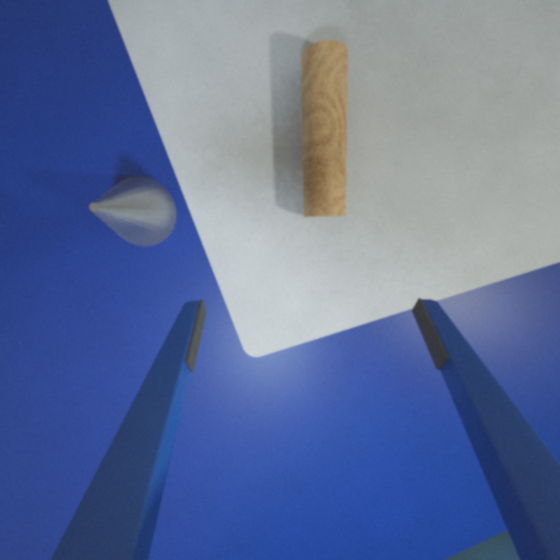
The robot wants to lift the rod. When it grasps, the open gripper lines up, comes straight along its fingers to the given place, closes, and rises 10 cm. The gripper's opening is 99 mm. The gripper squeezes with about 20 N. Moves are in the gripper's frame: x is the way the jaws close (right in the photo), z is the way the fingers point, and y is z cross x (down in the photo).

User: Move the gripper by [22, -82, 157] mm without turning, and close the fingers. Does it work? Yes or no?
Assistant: No

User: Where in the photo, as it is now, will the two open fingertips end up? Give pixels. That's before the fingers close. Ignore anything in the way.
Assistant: [257, 36] and [409, 35]

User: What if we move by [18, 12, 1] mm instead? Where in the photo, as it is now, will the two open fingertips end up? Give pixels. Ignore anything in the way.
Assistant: [245, 319] and [440, 317]

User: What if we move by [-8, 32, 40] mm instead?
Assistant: [214, 288] and [364, 287]

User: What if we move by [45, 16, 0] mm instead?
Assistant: [299, 324] and [491, 322]

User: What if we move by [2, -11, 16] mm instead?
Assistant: [211, 266] and [415, 264]
